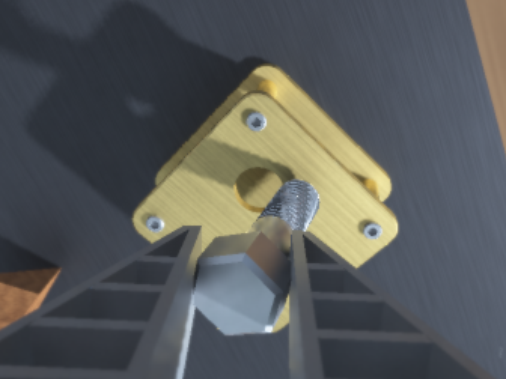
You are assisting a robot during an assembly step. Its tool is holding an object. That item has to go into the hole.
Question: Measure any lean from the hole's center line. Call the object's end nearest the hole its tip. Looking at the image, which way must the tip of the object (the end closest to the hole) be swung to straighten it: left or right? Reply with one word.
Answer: left
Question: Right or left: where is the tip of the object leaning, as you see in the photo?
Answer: right
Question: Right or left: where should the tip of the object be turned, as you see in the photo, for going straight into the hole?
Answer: left
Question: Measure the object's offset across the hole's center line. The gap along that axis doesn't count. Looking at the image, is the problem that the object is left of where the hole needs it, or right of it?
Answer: It's right of it.
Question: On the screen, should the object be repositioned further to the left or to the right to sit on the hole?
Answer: It should be repositioned further to the left.
